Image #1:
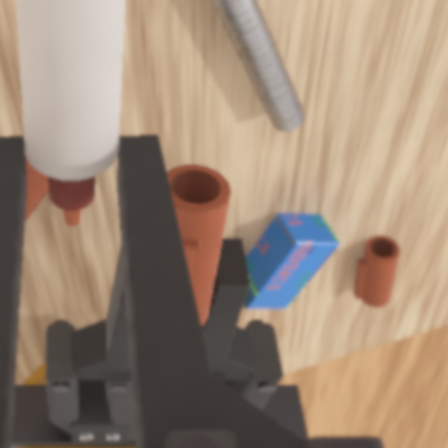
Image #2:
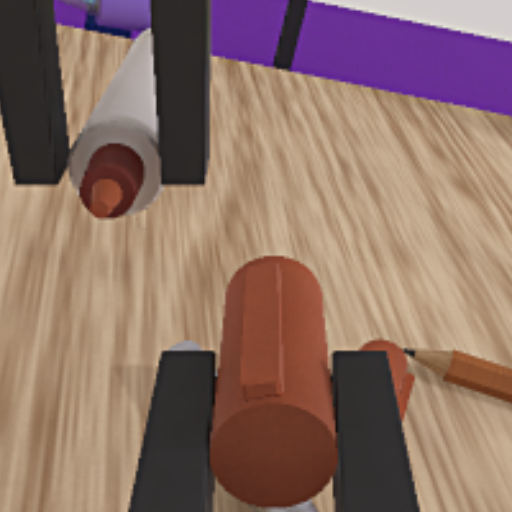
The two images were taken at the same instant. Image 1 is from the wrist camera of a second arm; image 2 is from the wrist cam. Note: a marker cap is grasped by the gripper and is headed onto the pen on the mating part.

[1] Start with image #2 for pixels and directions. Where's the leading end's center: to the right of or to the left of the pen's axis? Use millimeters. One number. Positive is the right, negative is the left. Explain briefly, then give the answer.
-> Leading end at [273, 299], pen at [99, 209]
Gap along the axis ≈ 3.1 mm
Pushed straight on, it lands at [273, 289]
Its miss has a component of 186.2 px to the right
Scale that way ≈ 7.33 px/mm
Offset = 186.2 / 7.33 = 25.4 mm
So: 25.4

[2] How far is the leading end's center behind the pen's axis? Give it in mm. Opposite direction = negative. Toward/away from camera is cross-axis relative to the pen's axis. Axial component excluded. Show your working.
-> Image #2: leading end at [273, 299], pen at [99, 209]
Image #1: leading end at [195, 186], pen at [72, 221]
Let g be the gap along the axis, d the offset away from image #2's camera, and s the offset to the right in image #2
s ≈ 25.4 mm
In image #2 it looks 1.2 mm out along the axis: 0.39 g + 0.89 d - 0.23 s = 1.2
In image #1 it looks -6.4 mm out along the axis: 0.69 g - 0.71 d - 0.16 s = -6.4
Solving: g = 3.3 mm, d = 6.5 mm
So: 6.5
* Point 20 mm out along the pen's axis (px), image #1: [72, 293]
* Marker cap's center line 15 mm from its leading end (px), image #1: [187, 240]
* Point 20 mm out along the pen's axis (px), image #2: [72, 271]
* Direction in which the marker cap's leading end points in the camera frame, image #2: [0.02, -0.49, 0.87]
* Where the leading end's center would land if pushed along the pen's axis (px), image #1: [197, 174]

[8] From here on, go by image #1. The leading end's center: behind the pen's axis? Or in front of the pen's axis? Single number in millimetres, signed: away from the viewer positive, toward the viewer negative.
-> 14.7
